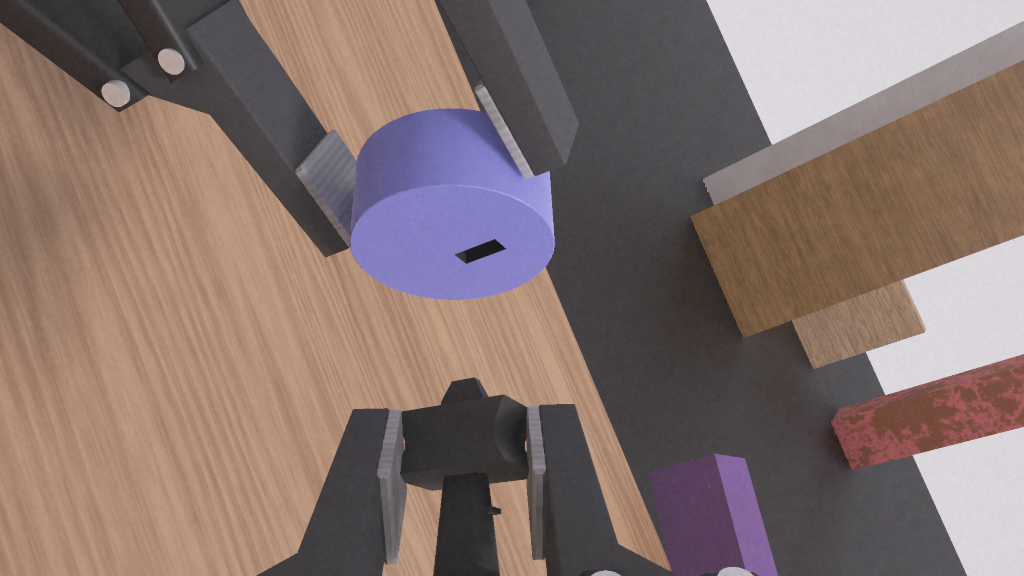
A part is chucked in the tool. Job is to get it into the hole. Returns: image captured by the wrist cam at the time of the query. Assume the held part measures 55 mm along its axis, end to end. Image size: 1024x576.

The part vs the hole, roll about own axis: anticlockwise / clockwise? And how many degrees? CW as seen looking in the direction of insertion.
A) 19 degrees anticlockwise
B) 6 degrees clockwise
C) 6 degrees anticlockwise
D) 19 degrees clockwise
B
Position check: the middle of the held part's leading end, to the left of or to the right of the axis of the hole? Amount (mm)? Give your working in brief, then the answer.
Leading end at [465, 380], hole at [480, 251]
Gap along the axis ≈ 25.7 mm
Pushed straight in, it lands at [465, 257]
Its miss has a component of 15.2 px to the left
Scale that way ≈ 5.26 px/mm
Offset = 15.2 / 5.26 = 2.9 mm
Answer: left, 2.9 mm
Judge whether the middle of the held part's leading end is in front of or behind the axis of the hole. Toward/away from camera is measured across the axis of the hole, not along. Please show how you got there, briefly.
Leading end at [465, 380], hole at [480, 251]
Gap along the axis ≈ 25.7 mm
Pushed straight in, it lands at [465, 257]
Its miss has a component of 5.7 px away from the viewer
Scale that way ≈ 2.91 px/mm
Offset = 5.7 / 2.91 = 2.0 mm
Answer: behind
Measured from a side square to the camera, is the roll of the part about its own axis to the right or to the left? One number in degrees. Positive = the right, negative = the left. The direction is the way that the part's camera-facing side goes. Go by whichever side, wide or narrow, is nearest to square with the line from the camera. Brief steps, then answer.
Across its leading end, its midline runs from [454, 382] to [476, 378]
Square to the camera, that would run from [452, 380] to [478, 380]
So it's rolled about 29° to the left
Answer: -29
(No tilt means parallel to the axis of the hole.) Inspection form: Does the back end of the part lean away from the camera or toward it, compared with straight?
The back end leans 7° away from the camera.
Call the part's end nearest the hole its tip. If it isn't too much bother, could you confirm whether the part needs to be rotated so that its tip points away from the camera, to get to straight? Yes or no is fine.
Yes
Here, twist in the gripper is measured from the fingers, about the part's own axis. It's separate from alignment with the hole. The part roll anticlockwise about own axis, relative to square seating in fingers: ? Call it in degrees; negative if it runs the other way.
27
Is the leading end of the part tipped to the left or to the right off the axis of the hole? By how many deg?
0 degrees
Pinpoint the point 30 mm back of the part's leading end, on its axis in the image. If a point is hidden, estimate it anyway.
[466, 561]
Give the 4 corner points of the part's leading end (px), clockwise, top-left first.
[451, 381], [474, 377], [479, 379], [456, 383]
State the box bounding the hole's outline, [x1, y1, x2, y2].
[454, 238, 506, 264]
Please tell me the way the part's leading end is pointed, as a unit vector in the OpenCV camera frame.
[-0.03, -0.91, 0.41]
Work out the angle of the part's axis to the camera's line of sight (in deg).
72 degrees
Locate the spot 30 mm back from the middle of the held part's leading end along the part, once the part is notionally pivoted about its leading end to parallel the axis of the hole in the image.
[465, 557]
